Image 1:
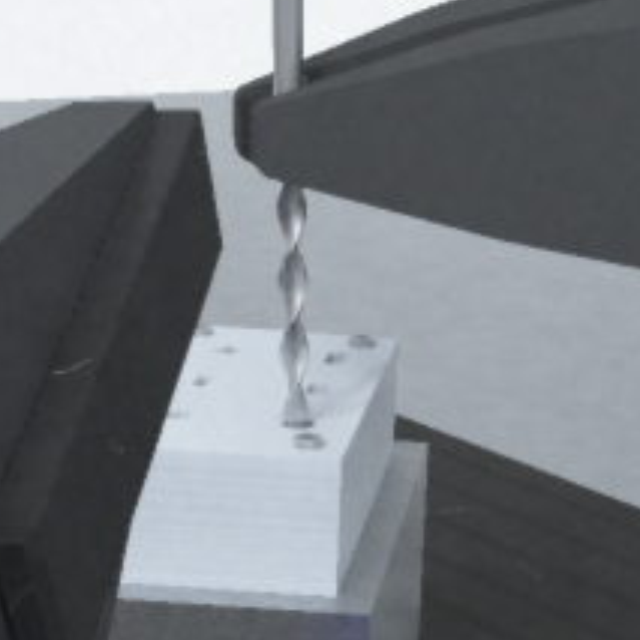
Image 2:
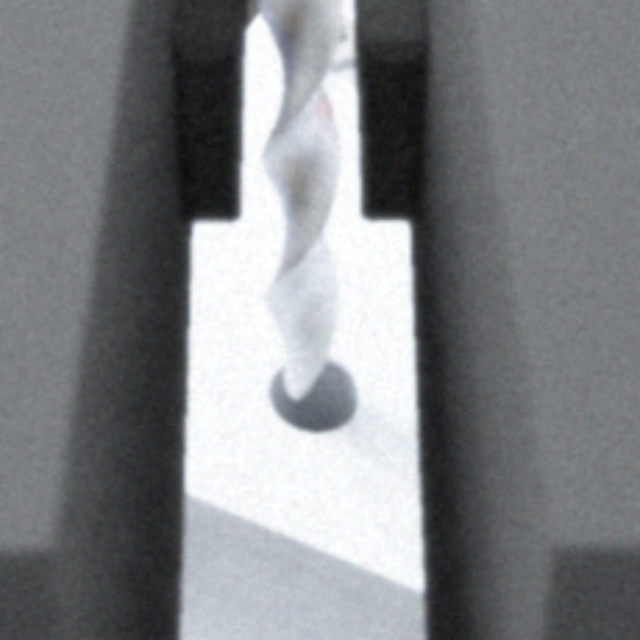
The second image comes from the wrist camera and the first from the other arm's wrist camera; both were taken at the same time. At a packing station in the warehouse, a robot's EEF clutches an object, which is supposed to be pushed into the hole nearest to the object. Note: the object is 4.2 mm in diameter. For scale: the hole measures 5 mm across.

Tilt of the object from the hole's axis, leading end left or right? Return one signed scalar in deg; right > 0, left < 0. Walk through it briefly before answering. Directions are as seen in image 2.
Leading end at [301, 368]
20 mm back along its center line: [300, 104]
If it were straight, that would be at [308, 121]
The difference has a component of 8.5 px left
At about 20.25 px/mm, that's 8.5 / 20.25 = 0.4 mm
Its top leans asin(0.4 / 20) = 1° that way, so its leading end points right
Answer: +1

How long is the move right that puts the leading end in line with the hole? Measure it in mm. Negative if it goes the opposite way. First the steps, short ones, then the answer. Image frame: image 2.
Leading end at [301, 368], hole at [315, 393]
Gap along the axis ≈ 1.3 mm
Pushed straight in, it lands at [301, 382]
Its miss has a component of 14.5 px left
Scale that way ≈ 18.05 px/mm
Offset = 14.5 / 18.05 = 0.8 mm
Answer: +0.8

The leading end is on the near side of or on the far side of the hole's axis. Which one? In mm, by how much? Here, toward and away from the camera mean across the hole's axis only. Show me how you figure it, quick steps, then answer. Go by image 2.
Image 2: leading end at [301, 368], hole at [315, 393]
Image 1: leading end at [295, 416], hole at [298, 423]
Let g be the gap along the axis, d the offset away from image 2's camera, and s the offset to the right in image 2
s ≈ -0.8 mm
In image 2 it looks 1.3 mm out along the axis: 0.58 g + 0.82 d = 1.3
In image 1 it looks 1.0 mm out along the axis: 0.95 g - 0.07 d + 0.3 s = 1.0
Solving: g = 1.4 mm, d = 0.6 mm
Answer: 0.6 mm to the far side

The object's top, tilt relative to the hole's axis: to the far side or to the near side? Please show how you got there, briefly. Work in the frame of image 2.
Leading end at [301, 368]
20 mm back along its center line: [300, 104]
If it were straight, that would be at [308, 121]
The difference has a component of 17.0 px to the far side
At about 15.07 px/mm, that's 17.0 / 15.07 = 1.1 mm
Its top leans asin(1.1 / 20) = 3° that way, so its leading end points to the near side
Answer: far side
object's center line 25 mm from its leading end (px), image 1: [292, 251]
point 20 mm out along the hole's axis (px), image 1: [303, 291]
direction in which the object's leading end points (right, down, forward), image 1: [-0.04, 0.96, 0.28]
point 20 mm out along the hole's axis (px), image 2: [324, 149]
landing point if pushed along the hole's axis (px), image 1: [295, 425]

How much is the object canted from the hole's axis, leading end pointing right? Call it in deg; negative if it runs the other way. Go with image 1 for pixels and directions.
+3

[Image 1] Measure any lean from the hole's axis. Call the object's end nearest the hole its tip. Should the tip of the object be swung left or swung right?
It should be swung left.
